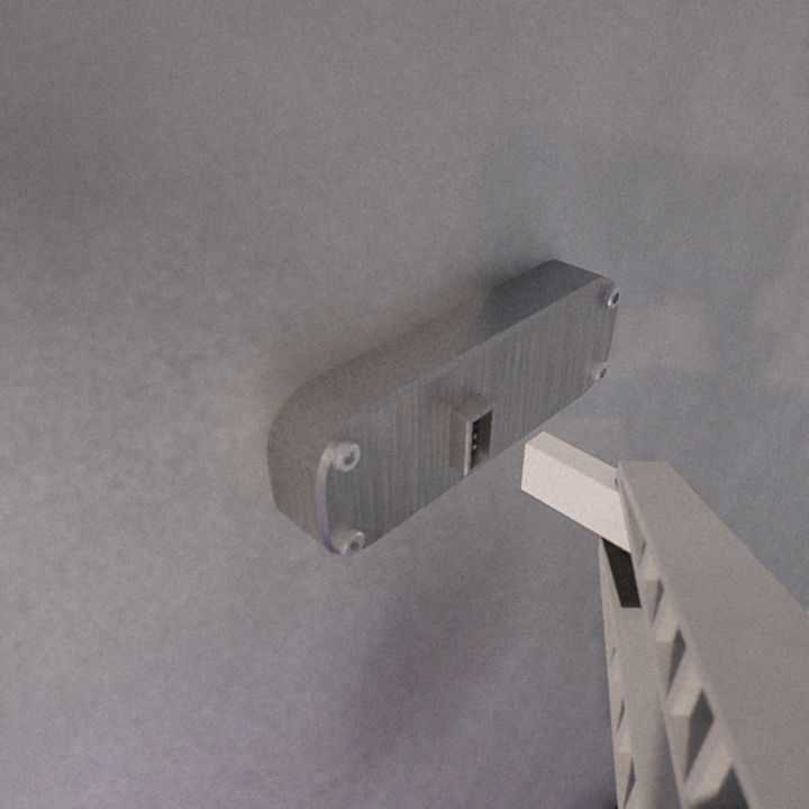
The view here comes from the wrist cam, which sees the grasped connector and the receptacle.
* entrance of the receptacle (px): (481, 440)
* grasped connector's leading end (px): (530, 459)
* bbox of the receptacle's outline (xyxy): [470, 409, 492, 470]
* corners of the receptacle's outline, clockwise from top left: (472, 422), (492, 409), (489, 456), (470, 470)
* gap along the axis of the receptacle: 10.1 mm
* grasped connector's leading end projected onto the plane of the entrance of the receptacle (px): (487, 435)
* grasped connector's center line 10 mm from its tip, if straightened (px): (577, 485)
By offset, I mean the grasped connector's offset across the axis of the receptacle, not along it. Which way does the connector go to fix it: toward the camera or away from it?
Toward the camera, 1.3 mm.
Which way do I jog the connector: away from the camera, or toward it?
toward
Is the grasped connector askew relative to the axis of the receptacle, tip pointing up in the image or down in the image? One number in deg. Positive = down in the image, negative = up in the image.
0
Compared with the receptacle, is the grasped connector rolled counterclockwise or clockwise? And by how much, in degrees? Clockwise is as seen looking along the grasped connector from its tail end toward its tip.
0°
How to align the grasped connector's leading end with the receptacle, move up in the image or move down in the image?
down
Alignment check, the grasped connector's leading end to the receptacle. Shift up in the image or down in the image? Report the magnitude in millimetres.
1.3 mm down
